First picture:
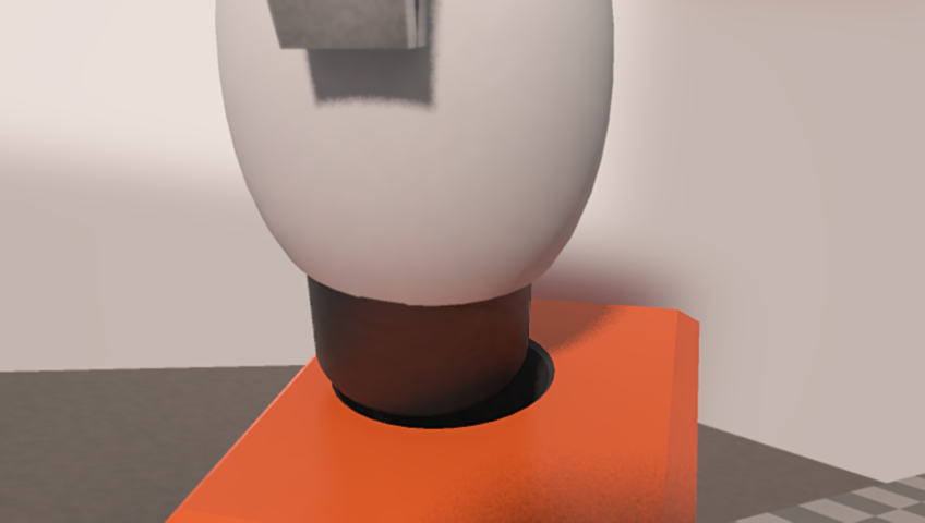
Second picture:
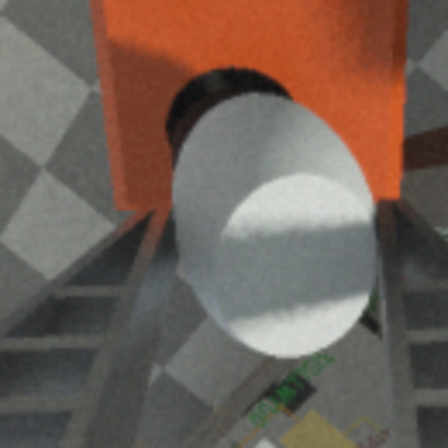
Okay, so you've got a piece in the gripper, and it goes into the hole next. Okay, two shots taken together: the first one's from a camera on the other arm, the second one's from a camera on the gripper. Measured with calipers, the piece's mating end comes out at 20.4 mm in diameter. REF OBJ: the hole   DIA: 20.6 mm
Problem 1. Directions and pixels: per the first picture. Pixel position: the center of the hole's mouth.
[443, 369]
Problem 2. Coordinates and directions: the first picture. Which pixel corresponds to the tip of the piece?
[422, 345]
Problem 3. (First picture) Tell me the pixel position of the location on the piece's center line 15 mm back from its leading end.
[418, 212]
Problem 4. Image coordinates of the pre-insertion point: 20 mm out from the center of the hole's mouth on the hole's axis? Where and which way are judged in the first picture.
[434, 170]
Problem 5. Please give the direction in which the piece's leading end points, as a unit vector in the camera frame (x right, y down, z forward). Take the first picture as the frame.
[0.00, 0.83, 0.56]
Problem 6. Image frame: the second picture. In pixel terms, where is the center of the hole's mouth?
[234, 129]
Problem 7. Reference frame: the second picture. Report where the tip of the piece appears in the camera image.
[234, 147]
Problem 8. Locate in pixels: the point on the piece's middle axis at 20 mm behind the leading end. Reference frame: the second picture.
[260, 197]
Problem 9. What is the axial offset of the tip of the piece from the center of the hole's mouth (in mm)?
2.3
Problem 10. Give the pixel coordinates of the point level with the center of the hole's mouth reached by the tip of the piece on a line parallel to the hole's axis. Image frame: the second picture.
[234, 140]
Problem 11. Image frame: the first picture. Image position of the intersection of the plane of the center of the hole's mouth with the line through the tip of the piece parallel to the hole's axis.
[423, 367]
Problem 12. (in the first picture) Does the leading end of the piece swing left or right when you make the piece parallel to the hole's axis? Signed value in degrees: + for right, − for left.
1
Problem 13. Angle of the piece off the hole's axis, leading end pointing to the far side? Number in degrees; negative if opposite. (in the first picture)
13
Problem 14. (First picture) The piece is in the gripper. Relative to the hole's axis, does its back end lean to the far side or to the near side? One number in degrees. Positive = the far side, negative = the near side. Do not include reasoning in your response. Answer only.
-13
